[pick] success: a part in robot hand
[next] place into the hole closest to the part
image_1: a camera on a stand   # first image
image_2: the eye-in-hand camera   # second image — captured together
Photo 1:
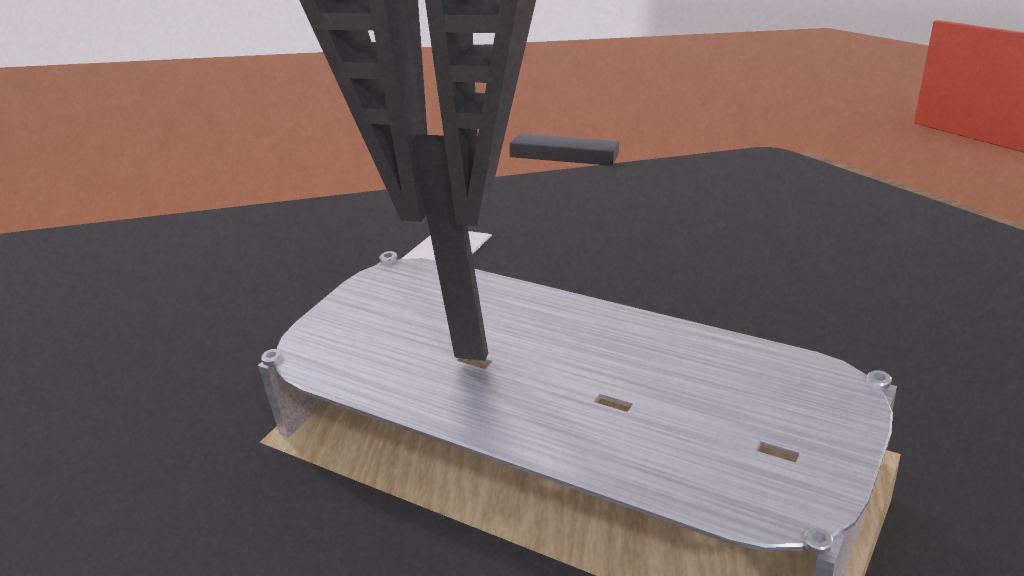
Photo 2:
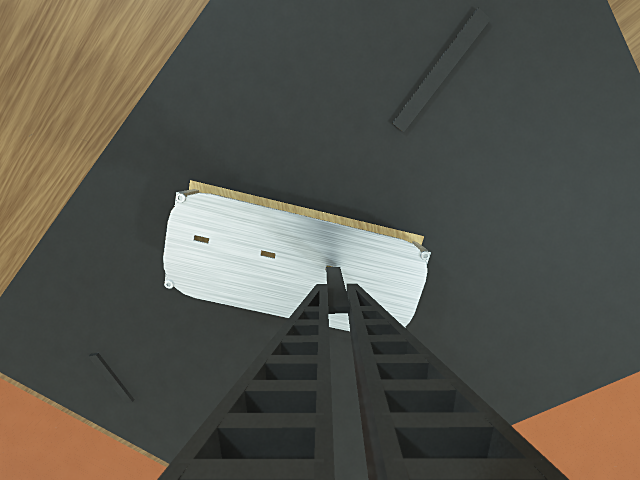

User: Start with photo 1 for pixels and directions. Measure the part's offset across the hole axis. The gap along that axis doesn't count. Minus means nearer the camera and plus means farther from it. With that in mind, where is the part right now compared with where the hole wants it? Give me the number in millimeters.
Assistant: -0.8 mm
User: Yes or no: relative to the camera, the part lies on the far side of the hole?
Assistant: No
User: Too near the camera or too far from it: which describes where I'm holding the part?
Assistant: Too near the camera.
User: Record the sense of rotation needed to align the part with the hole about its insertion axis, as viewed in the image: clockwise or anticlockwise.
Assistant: clockwise
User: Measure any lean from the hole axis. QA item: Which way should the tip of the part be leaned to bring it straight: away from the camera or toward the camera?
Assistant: The tip should be leaned 5.1° toward the camera.
